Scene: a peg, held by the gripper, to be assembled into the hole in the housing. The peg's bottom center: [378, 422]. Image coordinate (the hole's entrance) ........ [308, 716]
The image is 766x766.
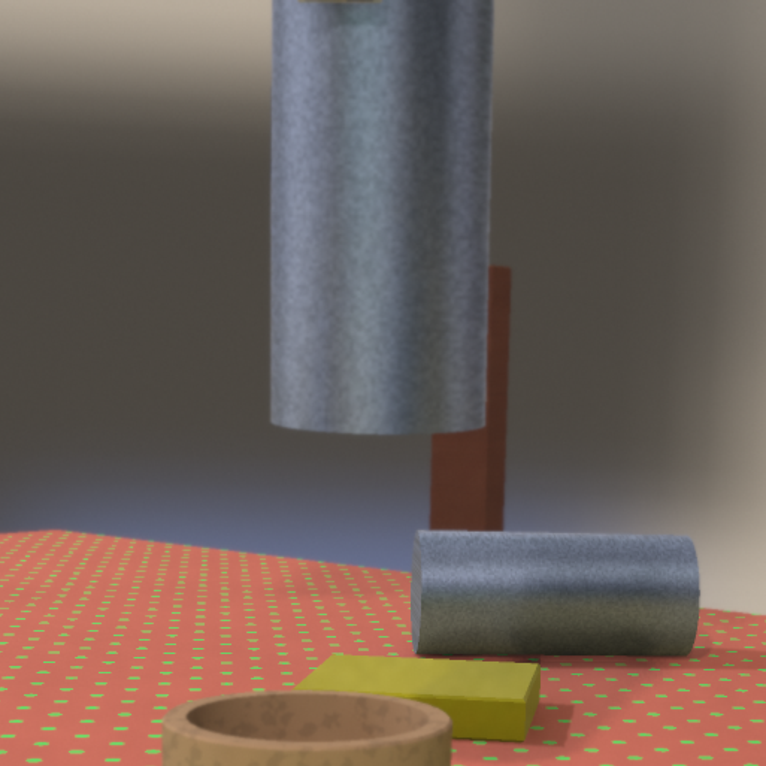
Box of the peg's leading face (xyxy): [271, 411, 485, 434]
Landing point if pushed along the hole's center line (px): [372, 675]

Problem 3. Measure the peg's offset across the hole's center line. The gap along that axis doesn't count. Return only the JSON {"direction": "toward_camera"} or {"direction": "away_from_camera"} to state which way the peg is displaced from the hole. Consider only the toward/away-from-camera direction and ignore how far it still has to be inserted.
{"direction": "away_from_camera"}

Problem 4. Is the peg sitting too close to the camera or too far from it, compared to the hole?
Too far

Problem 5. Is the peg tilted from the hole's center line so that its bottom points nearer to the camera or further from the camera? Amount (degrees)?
Further, 4°

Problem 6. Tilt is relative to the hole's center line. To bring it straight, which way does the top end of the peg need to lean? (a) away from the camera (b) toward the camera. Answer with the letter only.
a
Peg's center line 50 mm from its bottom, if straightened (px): [386, 75]

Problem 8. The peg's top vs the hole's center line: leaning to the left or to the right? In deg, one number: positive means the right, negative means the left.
-1
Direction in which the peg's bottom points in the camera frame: [-0.02, 0.99, 0.17]
